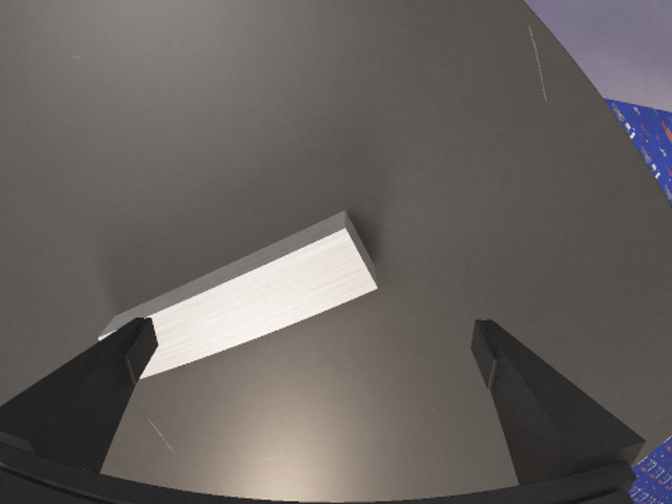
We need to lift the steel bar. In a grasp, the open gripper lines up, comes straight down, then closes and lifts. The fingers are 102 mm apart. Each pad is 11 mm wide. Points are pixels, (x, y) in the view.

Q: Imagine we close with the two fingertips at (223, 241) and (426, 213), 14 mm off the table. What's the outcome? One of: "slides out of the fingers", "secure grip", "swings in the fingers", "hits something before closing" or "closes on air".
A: slides out of the fingers
